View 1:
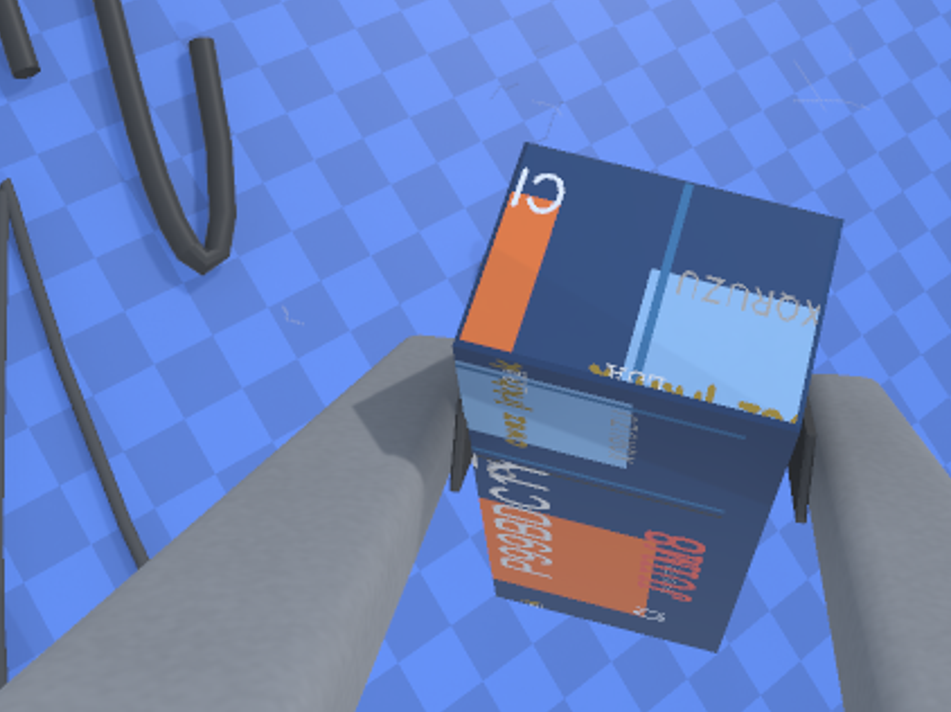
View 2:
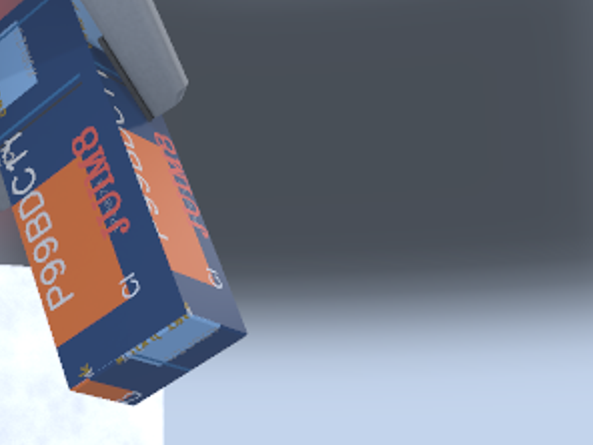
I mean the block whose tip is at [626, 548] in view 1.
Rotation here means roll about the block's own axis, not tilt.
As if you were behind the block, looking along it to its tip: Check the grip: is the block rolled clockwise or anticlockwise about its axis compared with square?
Clockwise

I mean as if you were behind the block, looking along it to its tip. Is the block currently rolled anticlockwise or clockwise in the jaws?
Clockwise
